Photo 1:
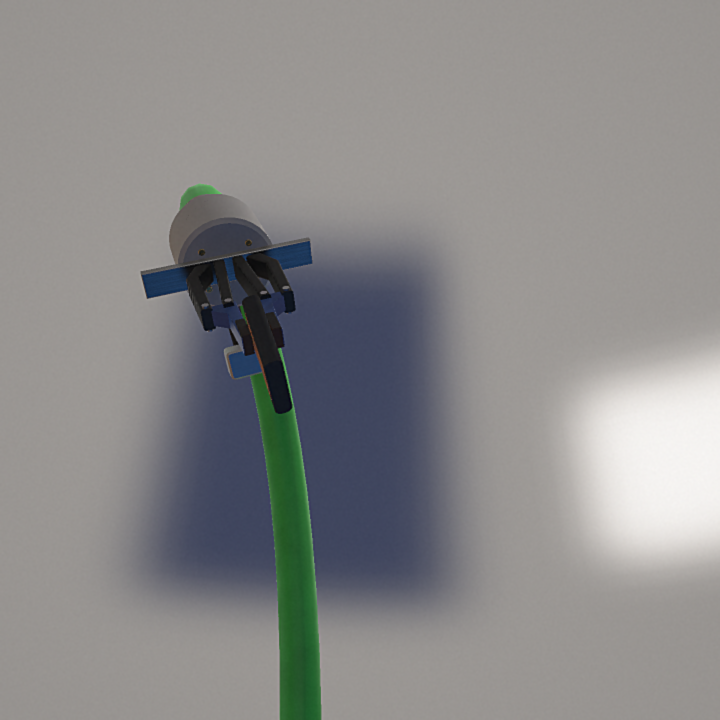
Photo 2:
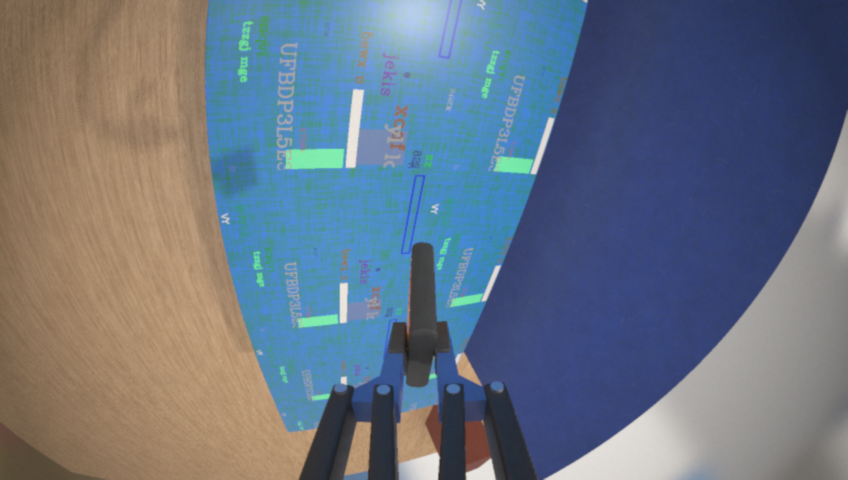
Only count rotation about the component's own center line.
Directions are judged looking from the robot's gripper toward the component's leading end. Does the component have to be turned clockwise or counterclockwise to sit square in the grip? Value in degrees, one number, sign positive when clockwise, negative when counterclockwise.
-6
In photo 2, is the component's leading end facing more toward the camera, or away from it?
away
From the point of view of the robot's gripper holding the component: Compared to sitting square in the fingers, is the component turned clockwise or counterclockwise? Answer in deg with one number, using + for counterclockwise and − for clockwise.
-6
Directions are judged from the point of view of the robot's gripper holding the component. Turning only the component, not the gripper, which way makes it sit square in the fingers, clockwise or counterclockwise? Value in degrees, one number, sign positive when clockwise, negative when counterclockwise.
-6
